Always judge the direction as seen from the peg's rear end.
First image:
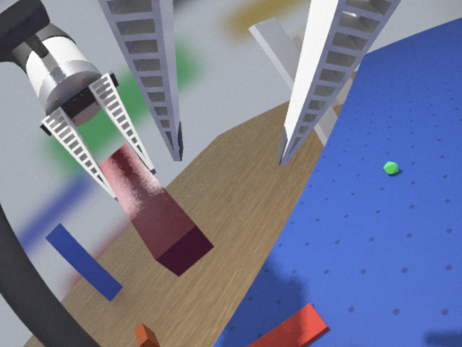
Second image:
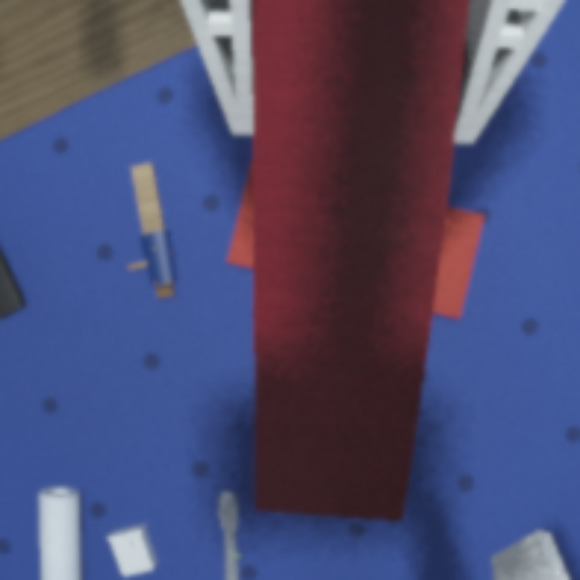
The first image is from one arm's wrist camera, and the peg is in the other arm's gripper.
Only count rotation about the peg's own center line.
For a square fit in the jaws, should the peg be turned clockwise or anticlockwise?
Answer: anticlockwise
